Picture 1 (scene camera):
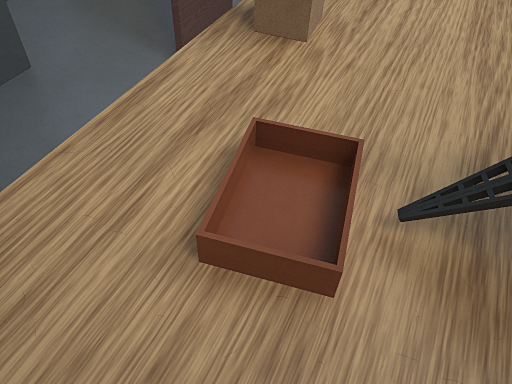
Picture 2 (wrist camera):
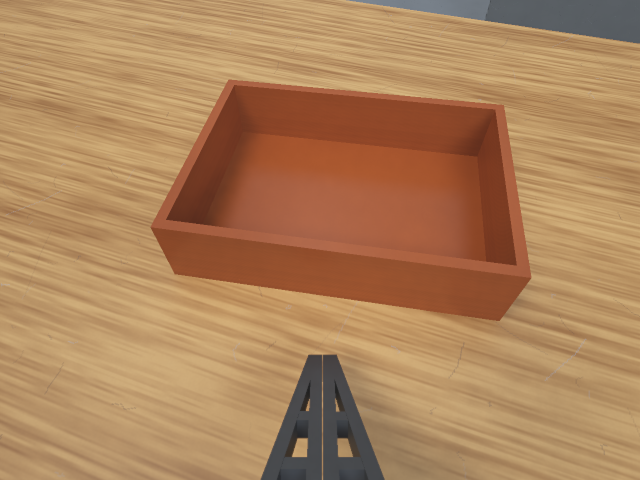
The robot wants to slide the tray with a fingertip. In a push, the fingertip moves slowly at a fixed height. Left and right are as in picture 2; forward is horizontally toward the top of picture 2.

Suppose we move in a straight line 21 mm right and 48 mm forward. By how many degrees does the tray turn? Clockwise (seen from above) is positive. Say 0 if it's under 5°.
-11

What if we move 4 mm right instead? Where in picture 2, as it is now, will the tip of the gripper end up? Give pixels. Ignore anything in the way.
(336, 360)

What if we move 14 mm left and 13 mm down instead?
(279, 376)

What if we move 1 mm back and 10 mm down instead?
(322, 377)

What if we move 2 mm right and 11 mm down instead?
(330, 373)
